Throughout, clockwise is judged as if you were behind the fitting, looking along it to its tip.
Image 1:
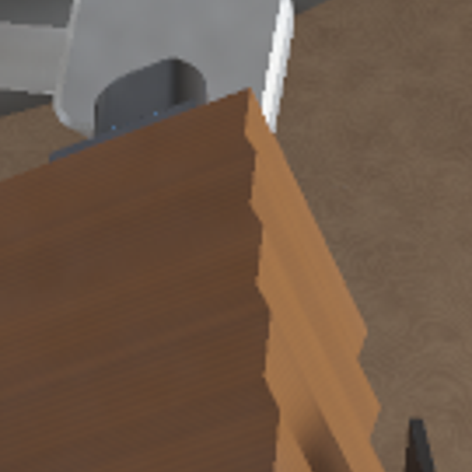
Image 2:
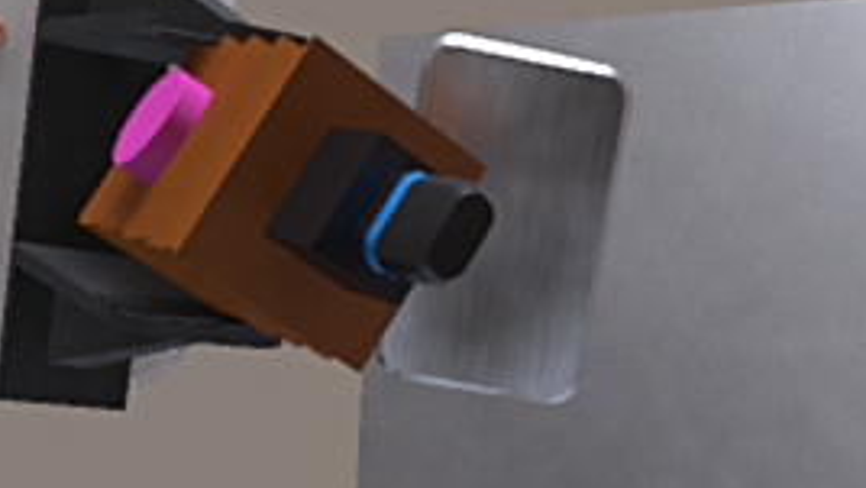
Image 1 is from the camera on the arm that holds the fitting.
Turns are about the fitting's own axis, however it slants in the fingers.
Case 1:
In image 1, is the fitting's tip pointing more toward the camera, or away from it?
Away
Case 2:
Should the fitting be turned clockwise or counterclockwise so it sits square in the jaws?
Clockwise
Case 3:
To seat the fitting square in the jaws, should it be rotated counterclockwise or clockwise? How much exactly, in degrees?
25° clockwise
